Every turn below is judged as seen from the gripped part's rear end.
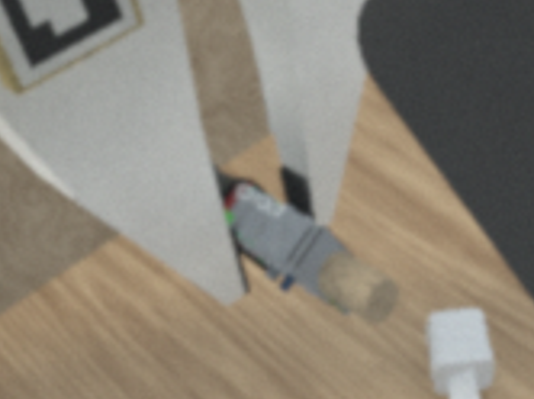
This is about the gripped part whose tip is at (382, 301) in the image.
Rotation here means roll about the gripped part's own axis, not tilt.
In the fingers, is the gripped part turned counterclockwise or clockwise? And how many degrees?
24° clockwise
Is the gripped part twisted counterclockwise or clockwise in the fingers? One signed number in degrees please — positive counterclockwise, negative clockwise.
-24
